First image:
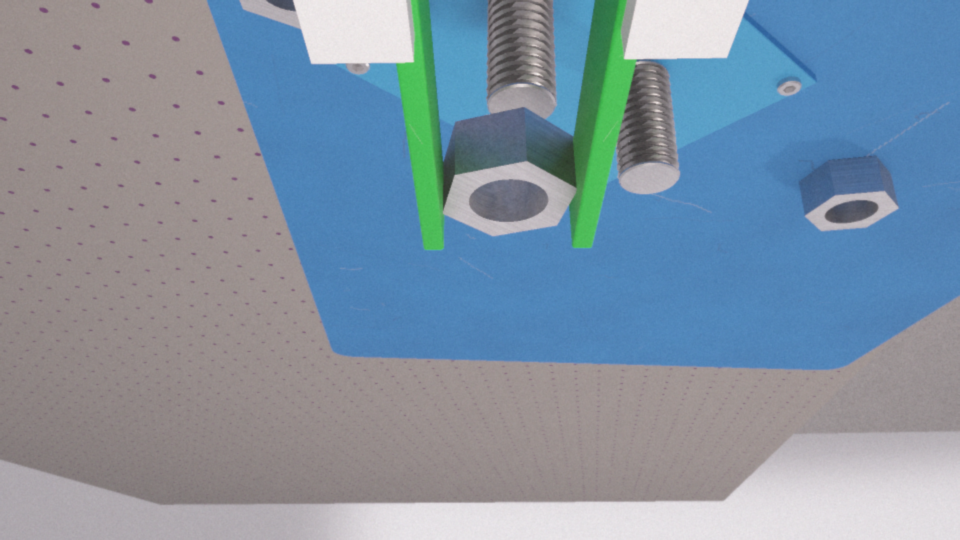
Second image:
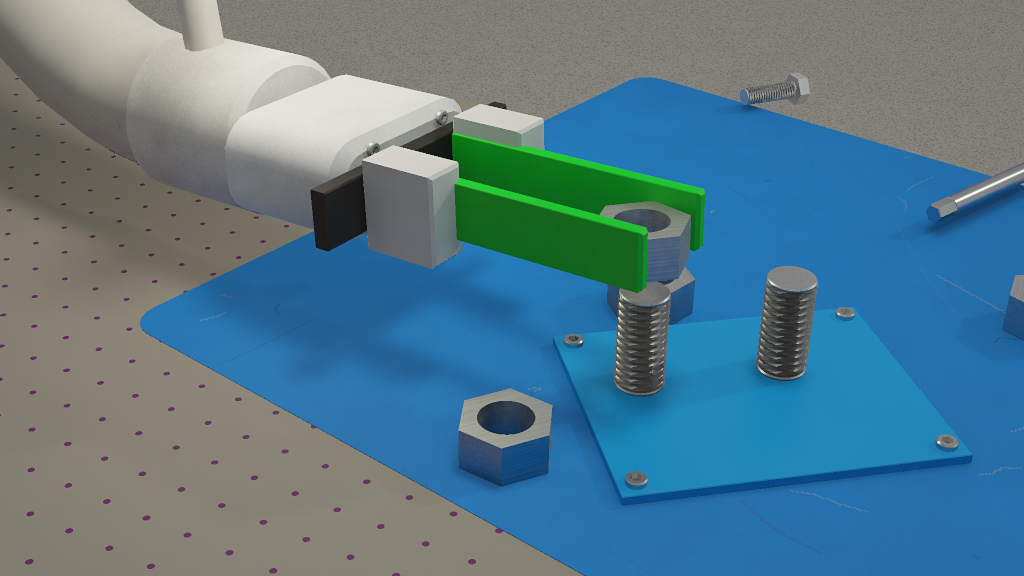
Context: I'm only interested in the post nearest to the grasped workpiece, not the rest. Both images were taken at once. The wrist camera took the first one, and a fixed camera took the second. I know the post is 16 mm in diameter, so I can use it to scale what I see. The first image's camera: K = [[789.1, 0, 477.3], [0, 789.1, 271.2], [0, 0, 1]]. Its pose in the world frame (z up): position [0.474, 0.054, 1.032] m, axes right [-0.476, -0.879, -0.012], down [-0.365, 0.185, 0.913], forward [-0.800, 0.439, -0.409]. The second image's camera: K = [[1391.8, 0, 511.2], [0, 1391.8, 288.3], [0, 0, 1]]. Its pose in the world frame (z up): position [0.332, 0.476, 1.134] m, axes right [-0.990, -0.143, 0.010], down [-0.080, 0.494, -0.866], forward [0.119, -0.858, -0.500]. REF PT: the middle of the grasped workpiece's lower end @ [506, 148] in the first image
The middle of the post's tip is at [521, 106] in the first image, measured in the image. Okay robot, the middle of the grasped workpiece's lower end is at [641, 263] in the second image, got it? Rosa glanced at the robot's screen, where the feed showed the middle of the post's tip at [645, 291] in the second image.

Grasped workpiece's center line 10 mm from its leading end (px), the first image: [508, 187]
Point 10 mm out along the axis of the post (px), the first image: [521, 144]
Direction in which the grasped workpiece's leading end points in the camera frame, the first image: [-0.01, -0.89, 0.46]
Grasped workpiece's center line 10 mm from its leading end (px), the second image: [641, 231]
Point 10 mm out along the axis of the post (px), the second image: [646, 262]
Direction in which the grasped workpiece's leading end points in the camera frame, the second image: [0.02, 0.89, 0.46]
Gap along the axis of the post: 11.1 mm
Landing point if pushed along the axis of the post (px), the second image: [638, 295]
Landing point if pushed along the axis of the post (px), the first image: [506, 106]
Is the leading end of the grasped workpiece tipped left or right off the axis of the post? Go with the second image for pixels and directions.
Right
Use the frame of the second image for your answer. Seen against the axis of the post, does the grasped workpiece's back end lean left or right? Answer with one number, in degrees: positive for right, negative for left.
-2.2
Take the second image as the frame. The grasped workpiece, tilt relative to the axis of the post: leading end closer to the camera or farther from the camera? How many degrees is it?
Closer, 2.6°
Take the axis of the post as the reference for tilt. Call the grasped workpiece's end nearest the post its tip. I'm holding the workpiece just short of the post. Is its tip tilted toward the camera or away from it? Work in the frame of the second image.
Toward the camera.
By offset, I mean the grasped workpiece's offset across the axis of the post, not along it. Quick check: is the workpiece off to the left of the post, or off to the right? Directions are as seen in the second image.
It's off to the left.
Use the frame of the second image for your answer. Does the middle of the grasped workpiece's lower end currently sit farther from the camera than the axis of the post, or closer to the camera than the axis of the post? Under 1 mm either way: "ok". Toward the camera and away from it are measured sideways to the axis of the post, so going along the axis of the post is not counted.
Closer
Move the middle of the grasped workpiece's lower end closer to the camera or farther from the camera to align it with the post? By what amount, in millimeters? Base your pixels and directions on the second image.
Farther, 2.8 mm
